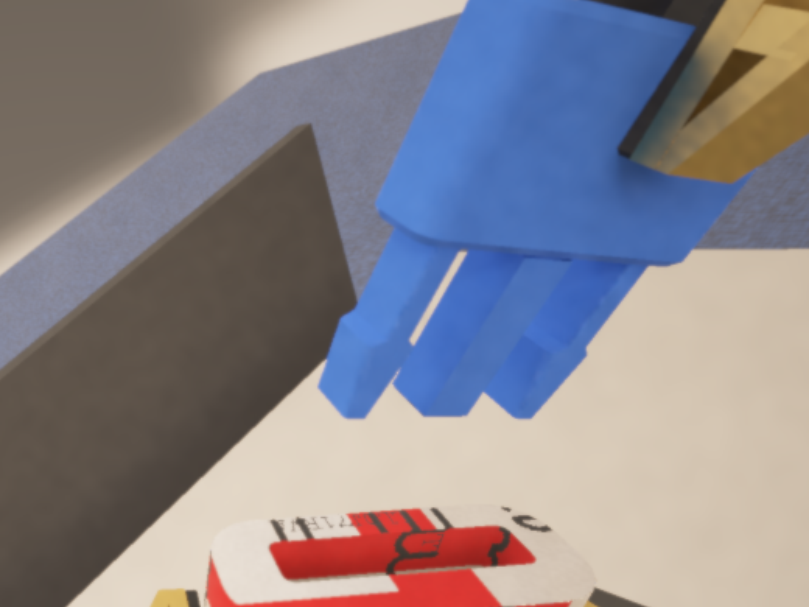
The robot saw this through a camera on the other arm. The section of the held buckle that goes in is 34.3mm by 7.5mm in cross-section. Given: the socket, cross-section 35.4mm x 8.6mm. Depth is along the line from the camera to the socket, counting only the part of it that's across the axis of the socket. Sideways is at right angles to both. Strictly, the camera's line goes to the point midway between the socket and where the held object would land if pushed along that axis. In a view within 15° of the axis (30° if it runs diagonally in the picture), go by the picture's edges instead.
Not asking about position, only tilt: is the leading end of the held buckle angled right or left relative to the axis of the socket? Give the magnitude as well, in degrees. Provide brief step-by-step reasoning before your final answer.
Leading end at [426, 402]
30 mm back along its center line: [576, 164]
If it were straight, that would be at [507, 153]
The difference has a component of 71.7 px right
At about 10.9 px/mm, that's 71.7 / 10.9 = 6.6 mm
Its tail end leans asin(6.6 / 30) = 13° that way, so its leading end points left
Answer: 13° left
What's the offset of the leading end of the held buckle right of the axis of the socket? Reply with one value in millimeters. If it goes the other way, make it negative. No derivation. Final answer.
-2.7
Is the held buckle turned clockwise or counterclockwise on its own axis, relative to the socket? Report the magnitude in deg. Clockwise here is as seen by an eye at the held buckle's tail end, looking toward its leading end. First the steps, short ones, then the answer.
Across its leading end, its midline runs from [410, 386] to [444, 419]
Matched to the socket, that would run from [414, 387] to [440, 419]
So it's rolled about 9° counterclockwise
Answer: 9° counterclockwise
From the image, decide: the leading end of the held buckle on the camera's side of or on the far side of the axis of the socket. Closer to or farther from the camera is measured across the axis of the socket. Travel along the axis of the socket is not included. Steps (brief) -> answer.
Leading end at [426, 402], socket at [399, 552]
Gap along the axis ≈ 18.1 mm
Pushed straight in, it lands at [392, 510]
Its miss has a component of 38.9 px away from the camera
Scale that way ≈ 3.97 px/mm
Offset = 38.9 / 3.97 = 9.8 mm
Answer: Far side
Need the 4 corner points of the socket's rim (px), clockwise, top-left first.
[265, 542], [503, 524], [541, 563], [285, 583]
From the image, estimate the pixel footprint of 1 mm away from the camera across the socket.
4.3
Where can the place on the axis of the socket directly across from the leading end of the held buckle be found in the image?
[438, 440]
